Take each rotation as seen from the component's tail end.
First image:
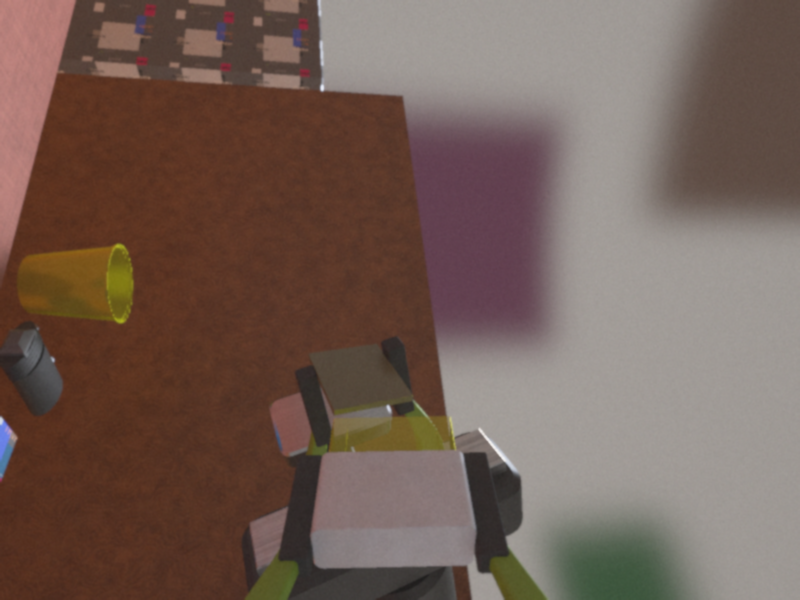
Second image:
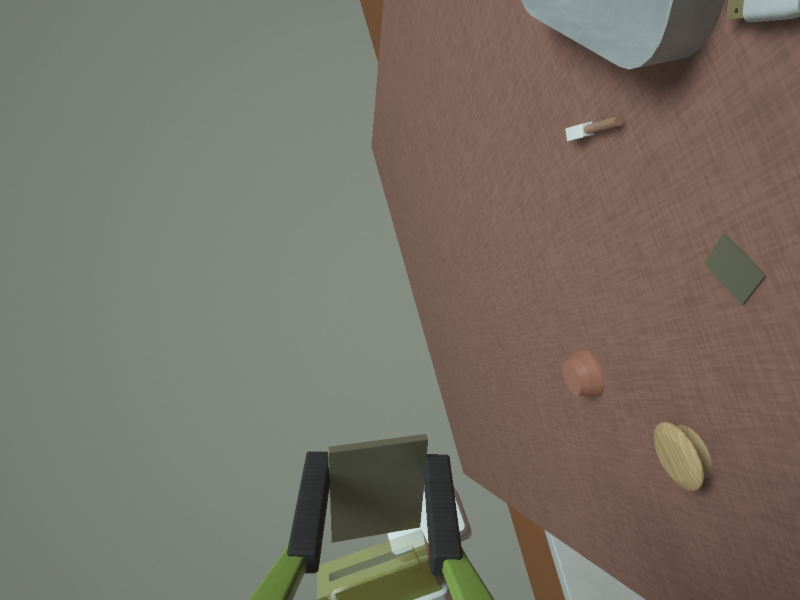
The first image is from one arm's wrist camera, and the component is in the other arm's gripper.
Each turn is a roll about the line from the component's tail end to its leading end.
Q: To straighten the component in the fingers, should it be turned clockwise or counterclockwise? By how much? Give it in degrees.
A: 12.4° clockwise
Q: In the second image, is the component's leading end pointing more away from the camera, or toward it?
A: away
